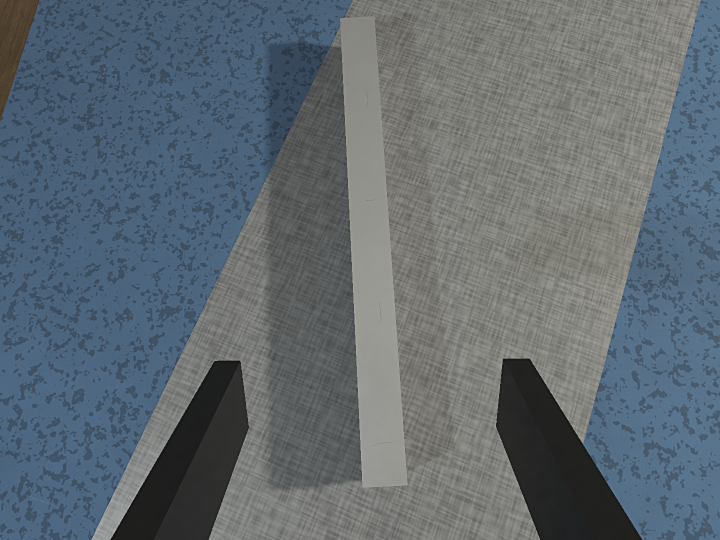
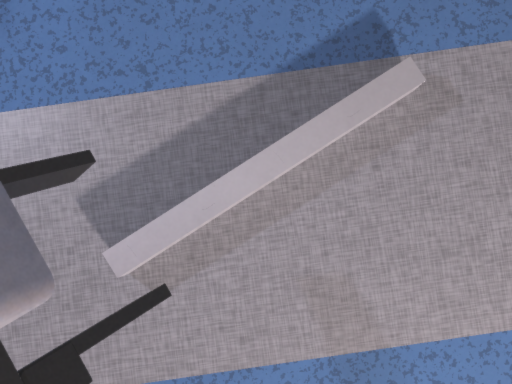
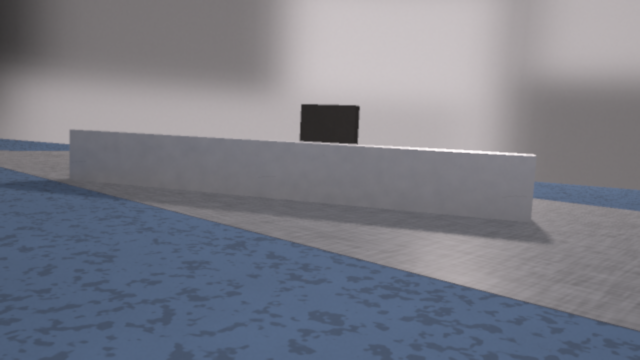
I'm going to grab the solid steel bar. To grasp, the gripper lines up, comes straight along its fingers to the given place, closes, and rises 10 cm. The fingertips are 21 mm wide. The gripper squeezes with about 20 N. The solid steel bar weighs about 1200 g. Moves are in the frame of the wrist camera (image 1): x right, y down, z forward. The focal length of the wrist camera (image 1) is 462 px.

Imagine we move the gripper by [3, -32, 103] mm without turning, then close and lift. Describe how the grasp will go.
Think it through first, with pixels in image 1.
Open fingertips: [304, 271] and [441, 269]
Their height above the table: 34 mm
Way in: clear.
The fingers overlap it by 1 mm from their tips.
They only catch its edge, so the first finger pushes it aside.
Answer: A finger catches its edge, and pushes it aside.

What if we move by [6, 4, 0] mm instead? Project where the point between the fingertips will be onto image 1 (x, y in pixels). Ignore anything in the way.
[394, 404]

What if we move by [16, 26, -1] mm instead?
[432, 489]

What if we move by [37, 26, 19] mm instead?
[490, 457]

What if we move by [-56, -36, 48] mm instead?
[218, 259]
